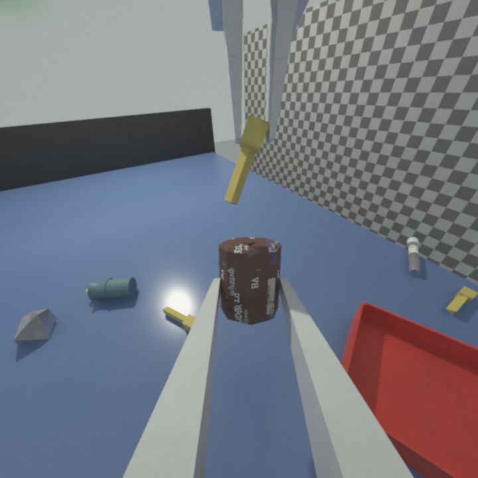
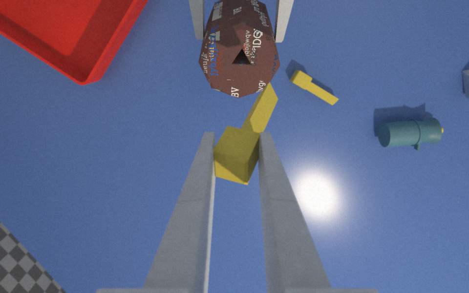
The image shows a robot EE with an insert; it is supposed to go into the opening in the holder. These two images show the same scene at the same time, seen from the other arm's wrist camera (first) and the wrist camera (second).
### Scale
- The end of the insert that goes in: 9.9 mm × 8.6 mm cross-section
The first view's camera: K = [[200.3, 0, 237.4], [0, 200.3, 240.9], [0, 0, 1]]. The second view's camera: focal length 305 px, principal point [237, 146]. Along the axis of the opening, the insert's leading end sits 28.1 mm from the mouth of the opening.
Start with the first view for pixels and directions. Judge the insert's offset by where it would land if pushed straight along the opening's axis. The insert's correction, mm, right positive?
13.0 mm
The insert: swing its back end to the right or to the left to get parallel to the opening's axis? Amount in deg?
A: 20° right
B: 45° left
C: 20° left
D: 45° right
C
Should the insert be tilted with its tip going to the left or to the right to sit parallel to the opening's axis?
right
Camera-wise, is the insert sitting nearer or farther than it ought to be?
farther
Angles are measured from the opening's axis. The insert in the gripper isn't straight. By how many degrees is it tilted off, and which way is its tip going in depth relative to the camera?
2°, tip toward the camera
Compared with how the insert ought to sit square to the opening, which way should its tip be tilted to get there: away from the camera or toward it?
Away from the camera
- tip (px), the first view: [230, 203]
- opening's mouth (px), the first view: [249, 243]
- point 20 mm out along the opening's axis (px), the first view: [249, 215]
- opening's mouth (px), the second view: [241, 59]
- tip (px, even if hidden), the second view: [269, 91]
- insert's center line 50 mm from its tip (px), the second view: [232, 163]
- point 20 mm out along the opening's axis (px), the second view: [241, 78]
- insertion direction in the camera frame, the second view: [0.00, -0.68, 0.73]
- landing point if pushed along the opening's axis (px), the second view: [265, 63]
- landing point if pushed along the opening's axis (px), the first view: [230, 243]
